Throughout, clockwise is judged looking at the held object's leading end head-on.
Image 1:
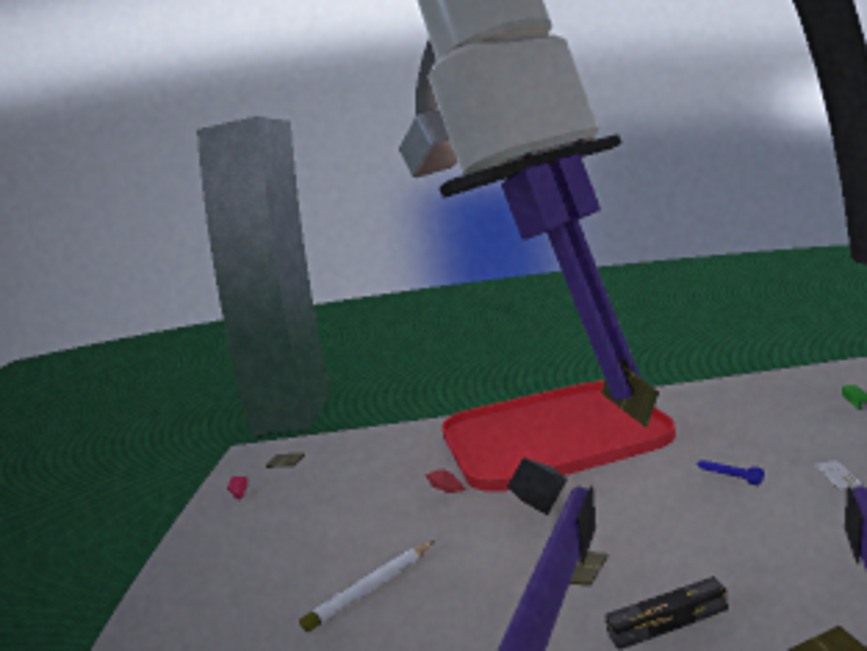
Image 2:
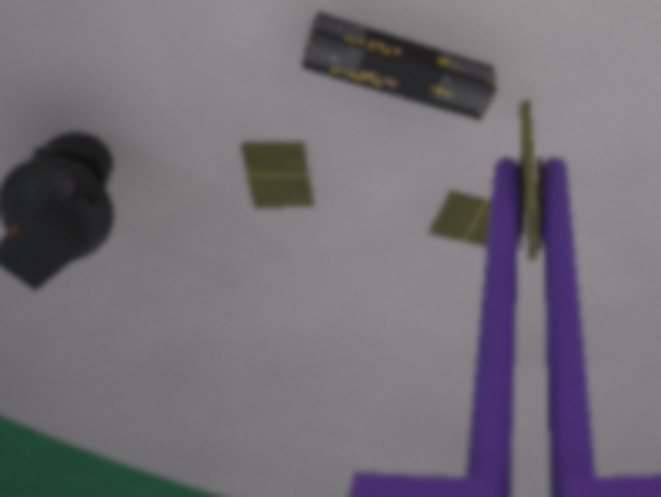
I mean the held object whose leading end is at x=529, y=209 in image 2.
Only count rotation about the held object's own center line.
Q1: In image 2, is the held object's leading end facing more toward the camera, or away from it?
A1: away
